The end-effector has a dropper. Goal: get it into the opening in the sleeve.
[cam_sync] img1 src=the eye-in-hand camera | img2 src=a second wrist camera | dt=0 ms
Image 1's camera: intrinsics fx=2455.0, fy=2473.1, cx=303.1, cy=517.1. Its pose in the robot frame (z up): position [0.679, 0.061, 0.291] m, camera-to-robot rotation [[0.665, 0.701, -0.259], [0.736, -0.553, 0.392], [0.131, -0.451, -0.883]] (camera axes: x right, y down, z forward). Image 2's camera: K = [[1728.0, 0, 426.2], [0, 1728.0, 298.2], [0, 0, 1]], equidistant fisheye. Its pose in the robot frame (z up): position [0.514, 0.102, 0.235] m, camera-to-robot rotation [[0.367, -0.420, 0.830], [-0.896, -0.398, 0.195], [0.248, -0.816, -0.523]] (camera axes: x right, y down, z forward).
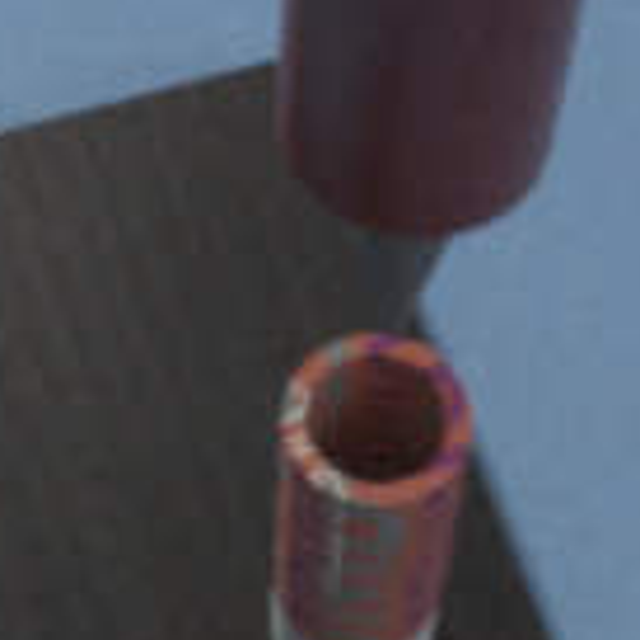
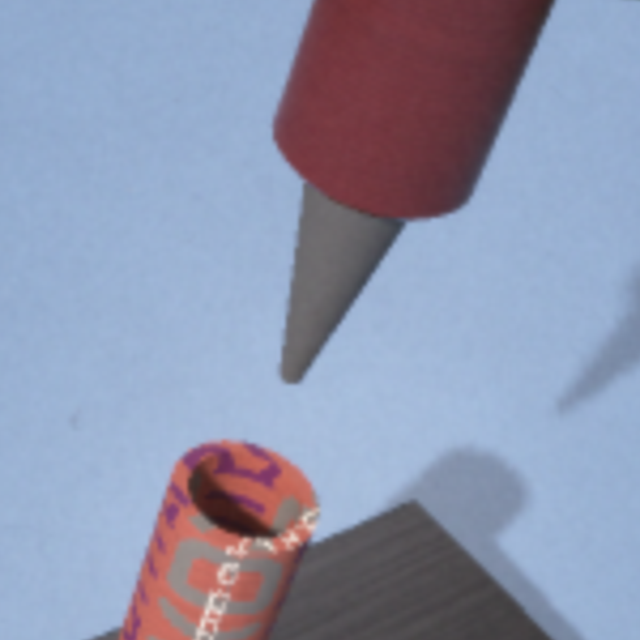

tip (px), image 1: [391, 320]
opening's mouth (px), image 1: [377, 418]
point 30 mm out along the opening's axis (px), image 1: [405, 197]
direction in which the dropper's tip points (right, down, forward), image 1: [-0.03, 0.42, 0.91]
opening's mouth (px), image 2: [245, 495]
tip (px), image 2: [290, 376]
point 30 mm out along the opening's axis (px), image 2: [341, 239]
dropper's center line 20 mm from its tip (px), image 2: [359, 192]
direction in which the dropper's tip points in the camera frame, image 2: [-0.32, 0.75, 0.57]
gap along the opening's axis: 14.8 mm
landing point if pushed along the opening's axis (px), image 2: [246, 494]
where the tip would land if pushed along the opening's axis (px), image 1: [379, 419]

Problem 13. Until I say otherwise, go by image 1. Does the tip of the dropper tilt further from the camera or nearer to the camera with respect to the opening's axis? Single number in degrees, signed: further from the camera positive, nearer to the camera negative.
0

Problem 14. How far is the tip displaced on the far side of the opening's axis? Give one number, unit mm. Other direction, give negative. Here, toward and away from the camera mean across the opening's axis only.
-0.1

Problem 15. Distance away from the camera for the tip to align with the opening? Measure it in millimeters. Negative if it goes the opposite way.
0.1
